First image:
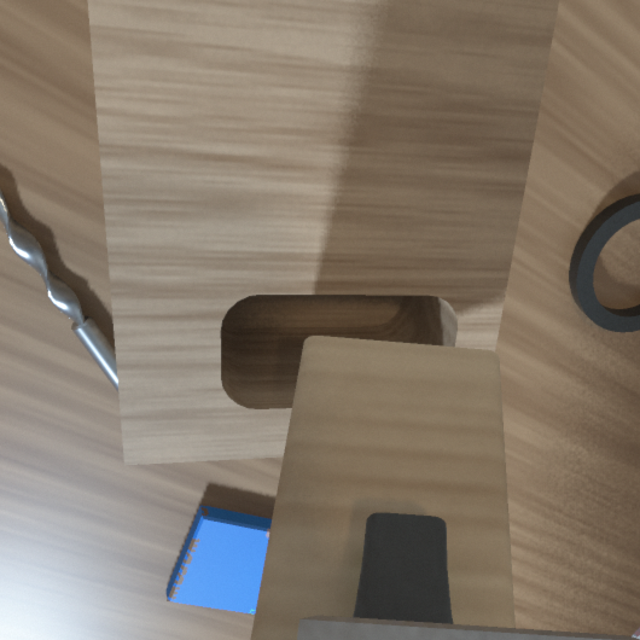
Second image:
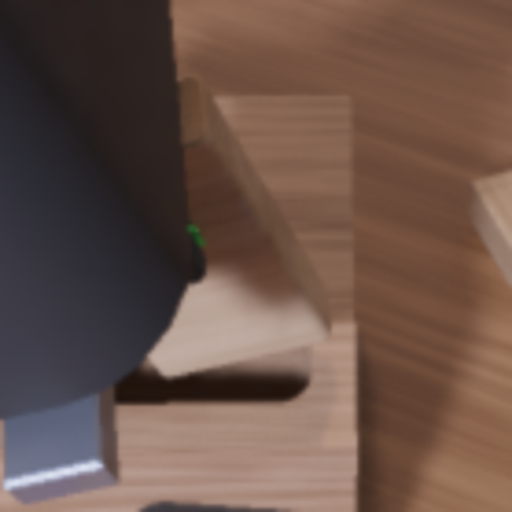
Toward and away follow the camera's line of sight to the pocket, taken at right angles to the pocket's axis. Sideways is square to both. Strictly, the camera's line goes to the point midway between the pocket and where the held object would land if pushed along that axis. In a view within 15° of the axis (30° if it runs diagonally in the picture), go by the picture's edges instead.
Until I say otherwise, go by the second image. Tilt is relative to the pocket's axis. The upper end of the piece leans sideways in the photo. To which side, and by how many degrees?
Left, 17°
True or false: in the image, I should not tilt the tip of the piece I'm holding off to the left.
False
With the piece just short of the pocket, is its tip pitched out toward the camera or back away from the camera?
Back away from the camera
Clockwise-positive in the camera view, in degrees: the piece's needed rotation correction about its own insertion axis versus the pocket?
4°
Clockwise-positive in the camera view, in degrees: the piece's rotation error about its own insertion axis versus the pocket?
-4°
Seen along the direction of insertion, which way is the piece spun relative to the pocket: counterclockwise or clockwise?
It's spun counterclockwise.
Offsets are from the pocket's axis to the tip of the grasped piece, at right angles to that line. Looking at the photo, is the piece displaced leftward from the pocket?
No
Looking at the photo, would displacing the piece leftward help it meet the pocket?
Yes
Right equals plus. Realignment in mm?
-7.3 mm
